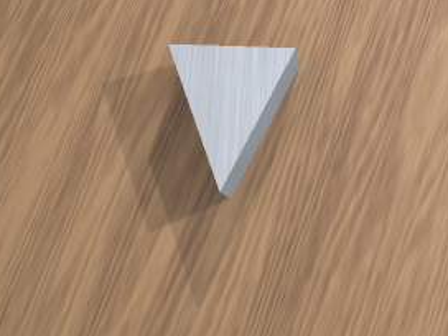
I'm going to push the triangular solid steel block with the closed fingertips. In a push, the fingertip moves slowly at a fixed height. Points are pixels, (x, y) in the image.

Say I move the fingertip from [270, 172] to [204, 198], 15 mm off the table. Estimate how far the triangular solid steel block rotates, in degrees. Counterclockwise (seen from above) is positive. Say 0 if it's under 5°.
-21

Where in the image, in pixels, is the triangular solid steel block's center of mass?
[233, 100]

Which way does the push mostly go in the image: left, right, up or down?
left
